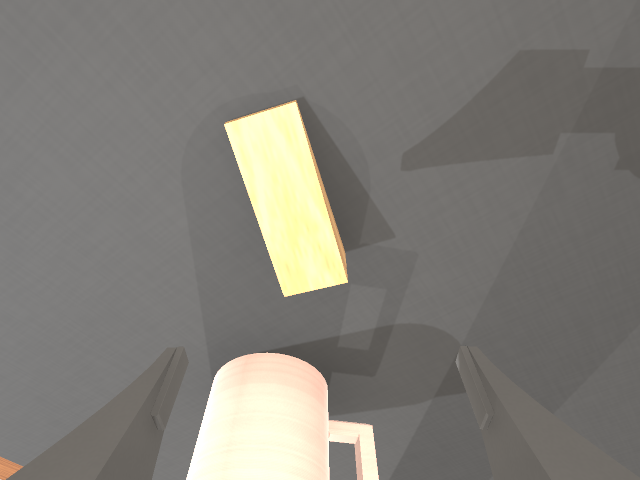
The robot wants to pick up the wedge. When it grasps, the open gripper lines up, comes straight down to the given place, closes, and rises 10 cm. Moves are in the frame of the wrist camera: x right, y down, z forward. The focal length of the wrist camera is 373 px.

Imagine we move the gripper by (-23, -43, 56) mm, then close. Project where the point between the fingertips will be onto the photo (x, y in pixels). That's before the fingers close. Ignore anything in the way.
(271, 220)

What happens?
It's held firmly, and lifts cleanly.
